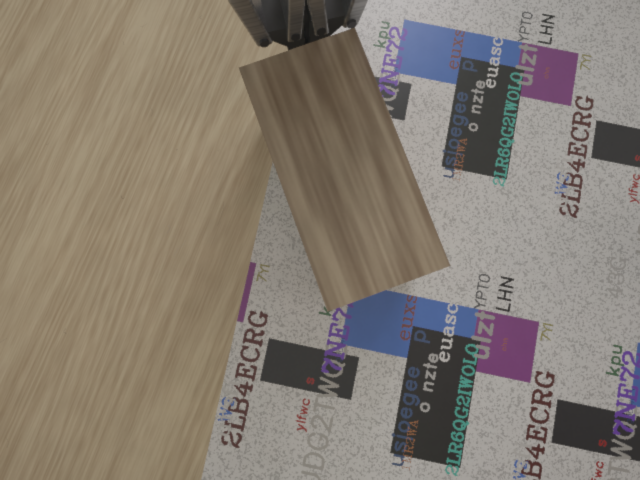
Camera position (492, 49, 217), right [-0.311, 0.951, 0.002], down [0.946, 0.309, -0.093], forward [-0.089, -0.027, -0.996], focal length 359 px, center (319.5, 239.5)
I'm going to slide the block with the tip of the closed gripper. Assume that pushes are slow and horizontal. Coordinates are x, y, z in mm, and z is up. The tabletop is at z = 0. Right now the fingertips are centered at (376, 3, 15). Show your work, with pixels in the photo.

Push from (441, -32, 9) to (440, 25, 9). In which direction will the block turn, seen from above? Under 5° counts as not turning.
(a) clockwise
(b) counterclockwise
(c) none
Center of mass: (338, 181)
Path: (216, 148) to (307, 176)
Looking along the push, its line passes 3 mm left of the center of mass.
The fingertip meets that side 38° from head-on, so it slides along it, and the force ends up left of the center of mass.
That turns it clockwise.
Answer: a
